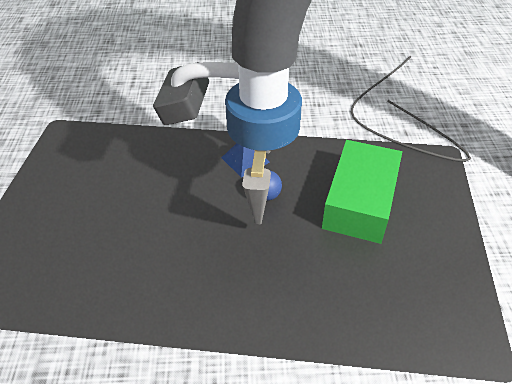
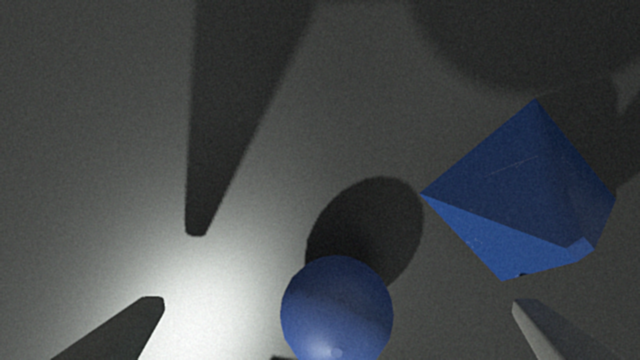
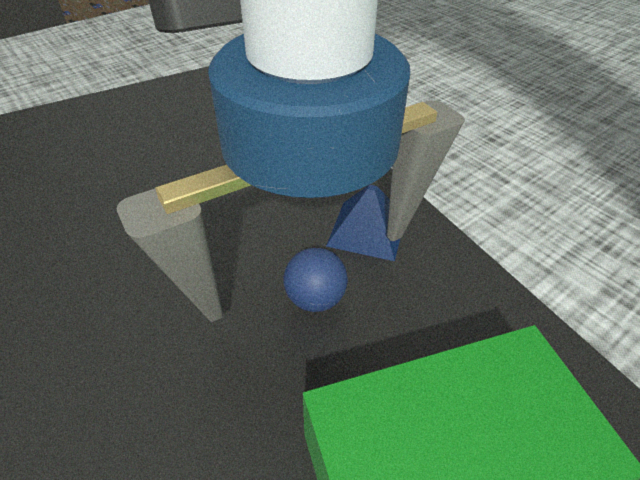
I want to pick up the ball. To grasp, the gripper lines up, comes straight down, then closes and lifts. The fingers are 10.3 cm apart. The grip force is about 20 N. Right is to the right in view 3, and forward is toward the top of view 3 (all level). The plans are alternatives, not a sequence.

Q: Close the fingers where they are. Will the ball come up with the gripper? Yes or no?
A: Yes

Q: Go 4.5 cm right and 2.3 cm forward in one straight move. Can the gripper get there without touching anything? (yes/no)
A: no

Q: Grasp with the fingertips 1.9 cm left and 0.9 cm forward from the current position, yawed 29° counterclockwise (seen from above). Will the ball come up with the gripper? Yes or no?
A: No

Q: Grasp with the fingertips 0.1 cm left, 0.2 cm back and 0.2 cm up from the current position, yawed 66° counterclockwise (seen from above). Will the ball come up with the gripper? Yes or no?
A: Yes

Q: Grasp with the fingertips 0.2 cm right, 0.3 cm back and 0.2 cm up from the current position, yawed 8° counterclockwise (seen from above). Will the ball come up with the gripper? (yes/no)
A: yes

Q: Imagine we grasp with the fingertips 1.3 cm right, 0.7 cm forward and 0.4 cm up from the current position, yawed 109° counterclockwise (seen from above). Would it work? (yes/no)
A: no

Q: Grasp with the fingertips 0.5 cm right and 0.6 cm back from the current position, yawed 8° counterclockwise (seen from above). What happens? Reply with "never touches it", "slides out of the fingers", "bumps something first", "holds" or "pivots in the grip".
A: holds

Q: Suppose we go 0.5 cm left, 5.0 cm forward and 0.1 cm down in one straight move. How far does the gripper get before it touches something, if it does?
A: About 1.0 cm

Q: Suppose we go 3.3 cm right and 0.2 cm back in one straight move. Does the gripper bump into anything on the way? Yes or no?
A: No
